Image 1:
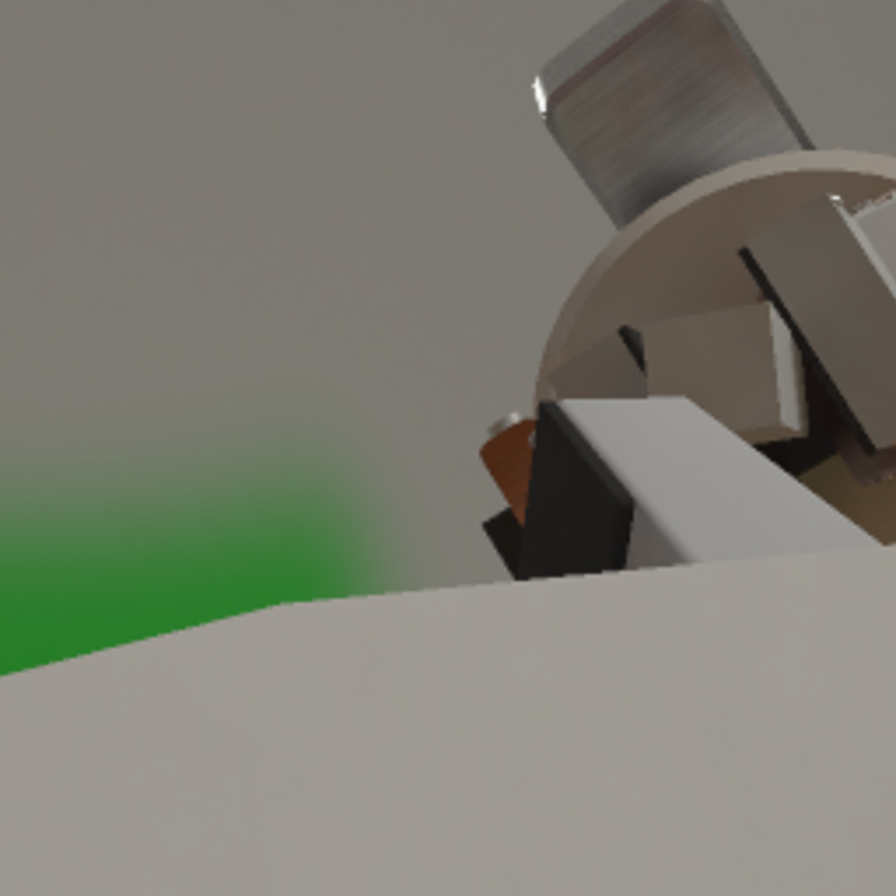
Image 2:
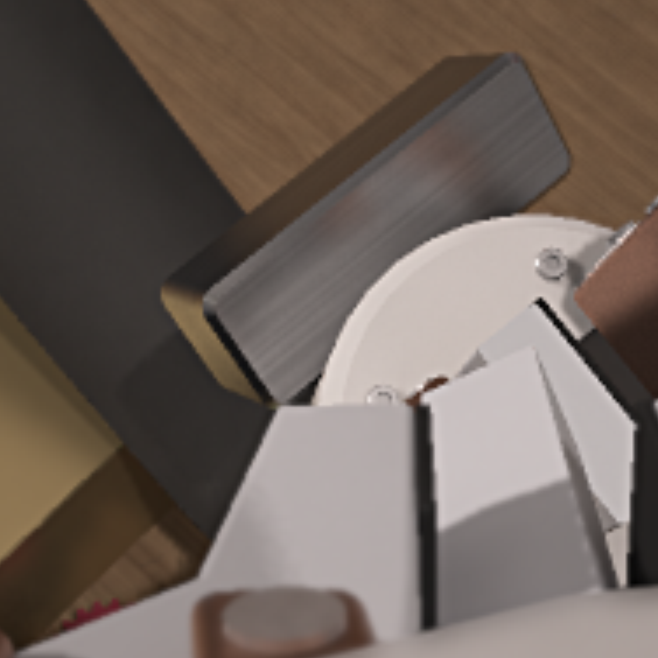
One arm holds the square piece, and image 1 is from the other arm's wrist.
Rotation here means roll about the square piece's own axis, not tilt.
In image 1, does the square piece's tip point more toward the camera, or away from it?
toward

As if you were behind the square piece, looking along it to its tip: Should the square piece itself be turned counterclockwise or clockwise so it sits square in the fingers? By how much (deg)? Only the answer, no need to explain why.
clockwise, 24°

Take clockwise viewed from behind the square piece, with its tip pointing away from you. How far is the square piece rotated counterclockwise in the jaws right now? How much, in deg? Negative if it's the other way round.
24
